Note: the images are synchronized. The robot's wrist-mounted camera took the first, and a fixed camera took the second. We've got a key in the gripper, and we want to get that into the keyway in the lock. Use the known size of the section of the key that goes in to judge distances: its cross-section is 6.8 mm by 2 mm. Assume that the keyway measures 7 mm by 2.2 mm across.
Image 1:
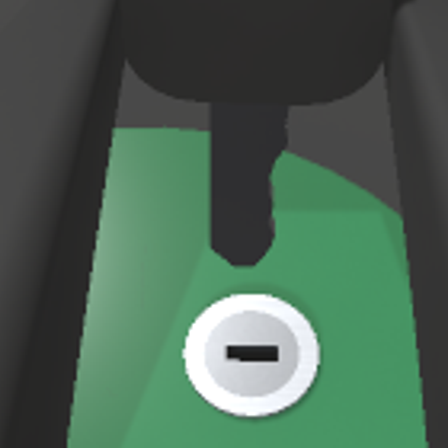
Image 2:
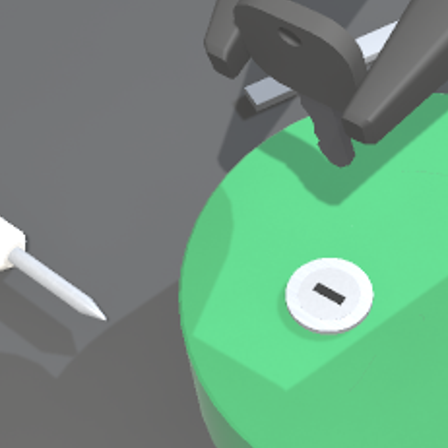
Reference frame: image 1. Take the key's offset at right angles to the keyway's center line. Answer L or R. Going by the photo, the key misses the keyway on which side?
L
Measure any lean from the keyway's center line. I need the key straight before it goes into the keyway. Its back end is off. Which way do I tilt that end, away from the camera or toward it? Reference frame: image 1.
Toward the camera.
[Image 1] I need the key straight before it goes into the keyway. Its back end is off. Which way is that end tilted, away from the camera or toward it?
Away from the camera.
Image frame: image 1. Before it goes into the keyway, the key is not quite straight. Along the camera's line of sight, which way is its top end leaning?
Away from the camera
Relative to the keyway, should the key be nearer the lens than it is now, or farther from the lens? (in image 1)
Farther
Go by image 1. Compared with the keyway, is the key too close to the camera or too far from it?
Too close
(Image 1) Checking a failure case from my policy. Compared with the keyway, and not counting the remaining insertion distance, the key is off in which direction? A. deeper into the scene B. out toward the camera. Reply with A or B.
B
